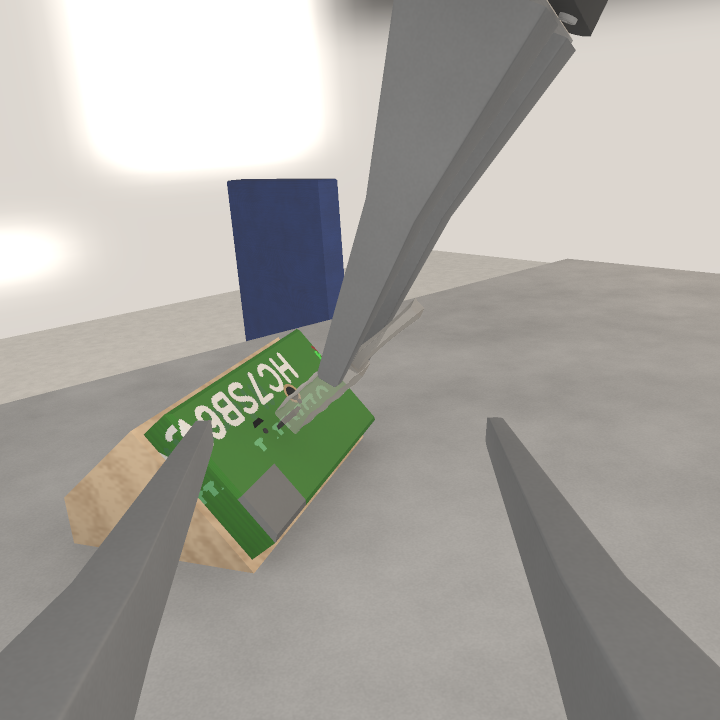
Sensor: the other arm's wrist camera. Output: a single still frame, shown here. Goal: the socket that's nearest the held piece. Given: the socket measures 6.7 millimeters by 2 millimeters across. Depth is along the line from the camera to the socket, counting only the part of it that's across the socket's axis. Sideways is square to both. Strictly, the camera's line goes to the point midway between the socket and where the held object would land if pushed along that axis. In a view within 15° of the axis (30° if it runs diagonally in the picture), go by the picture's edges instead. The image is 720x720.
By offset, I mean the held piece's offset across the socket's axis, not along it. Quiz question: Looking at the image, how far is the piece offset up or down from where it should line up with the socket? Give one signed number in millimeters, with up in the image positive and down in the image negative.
-5.4 mm
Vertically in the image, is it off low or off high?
Low
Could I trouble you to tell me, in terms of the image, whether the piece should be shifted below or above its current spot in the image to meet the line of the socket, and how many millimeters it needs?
Above, 5.4 mm
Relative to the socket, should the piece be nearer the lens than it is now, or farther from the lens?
Nearer
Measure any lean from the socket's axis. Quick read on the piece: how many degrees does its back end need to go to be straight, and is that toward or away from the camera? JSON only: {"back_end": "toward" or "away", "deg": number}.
{"back_end": "toward", "deg": 3.0}
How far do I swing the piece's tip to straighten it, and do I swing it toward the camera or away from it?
3.0°, away from the camera
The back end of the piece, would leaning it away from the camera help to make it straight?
No
